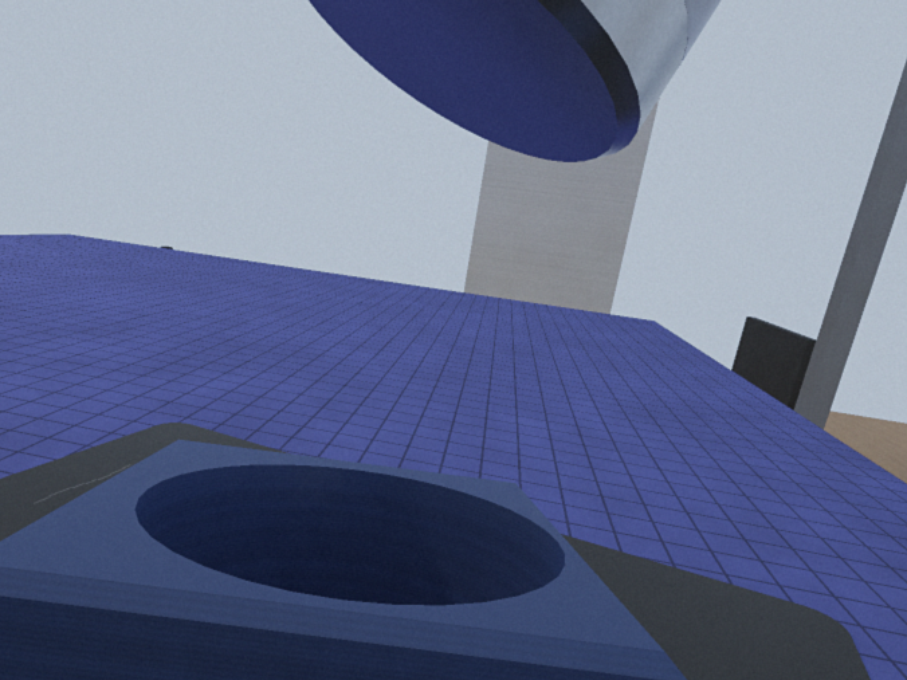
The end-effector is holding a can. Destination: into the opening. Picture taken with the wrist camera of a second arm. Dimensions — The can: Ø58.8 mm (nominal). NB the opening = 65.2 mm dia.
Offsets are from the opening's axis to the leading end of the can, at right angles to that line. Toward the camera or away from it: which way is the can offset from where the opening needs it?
Toward

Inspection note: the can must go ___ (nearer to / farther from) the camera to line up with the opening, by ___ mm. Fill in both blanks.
Farther from, 2.0 mm

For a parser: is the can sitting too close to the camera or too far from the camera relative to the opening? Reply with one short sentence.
It is too close to the camera.

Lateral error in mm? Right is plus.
4.3 mm

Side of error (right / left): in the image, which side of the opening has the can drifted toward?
Right

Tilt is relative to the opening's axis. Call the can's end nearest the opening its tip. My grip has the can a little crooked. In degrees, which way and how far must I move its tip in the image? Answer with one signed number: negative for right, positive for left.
-24°
